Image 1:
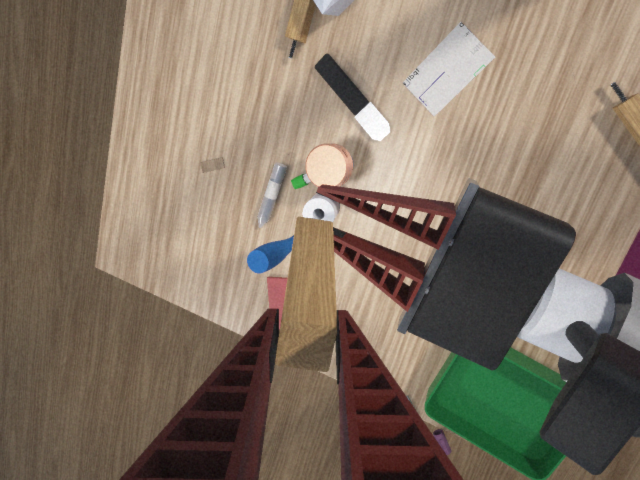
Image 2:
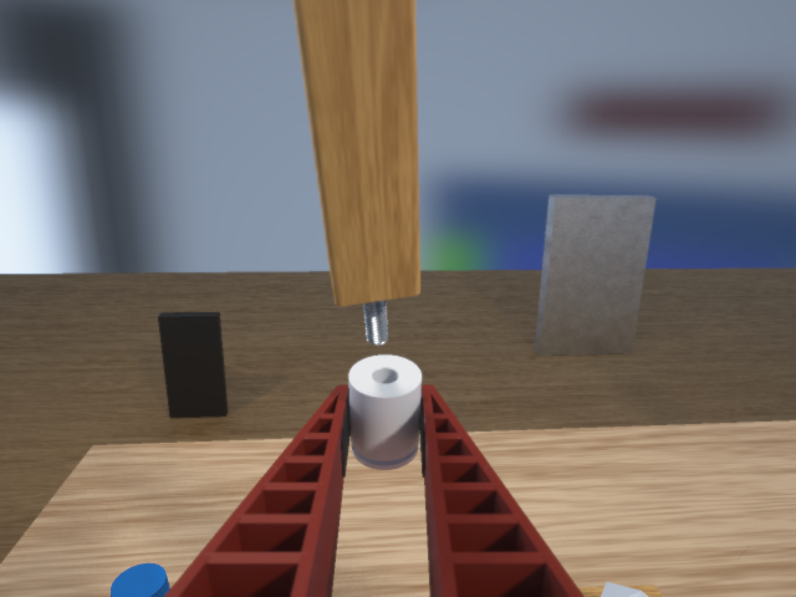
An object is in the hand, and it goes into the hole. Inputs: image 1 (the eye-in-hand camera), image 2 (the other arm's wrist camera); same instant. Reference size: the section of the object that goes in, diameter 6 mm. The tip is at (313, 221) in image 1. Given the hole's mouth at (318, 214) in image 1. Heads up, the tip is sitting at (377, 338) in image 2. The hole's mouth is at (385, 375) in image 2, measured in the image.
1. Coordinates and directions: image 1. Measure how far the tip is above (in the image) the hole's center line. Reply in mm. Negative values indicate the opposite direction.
-2
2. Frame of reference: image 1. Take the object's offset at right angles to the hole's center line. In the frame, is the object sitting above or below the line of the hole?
Below
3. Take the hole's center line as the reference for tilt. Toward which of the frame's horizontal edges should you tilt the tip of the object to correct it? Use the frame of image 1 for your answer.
Toward the bottom edge
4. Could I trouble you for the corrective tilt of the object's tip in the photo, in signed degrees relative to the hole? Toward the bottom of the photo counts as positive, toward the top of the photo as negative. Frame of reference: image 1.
+7°
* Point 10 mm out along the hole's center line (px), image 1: (315, 218)
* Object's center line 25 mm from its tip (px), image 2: (371, 263)
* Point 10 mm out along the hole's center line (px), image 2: (385, 345)
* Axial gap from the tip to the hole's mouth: 12 mm
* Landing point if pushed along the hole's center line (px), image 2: (377, 374)
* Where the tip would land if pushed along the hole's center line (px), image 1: (316, 217)
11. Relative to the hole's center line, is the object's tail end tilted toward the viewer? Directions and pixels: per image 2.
Yes
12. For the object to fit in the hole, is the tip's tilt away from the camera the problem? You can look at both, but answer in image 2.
Yes
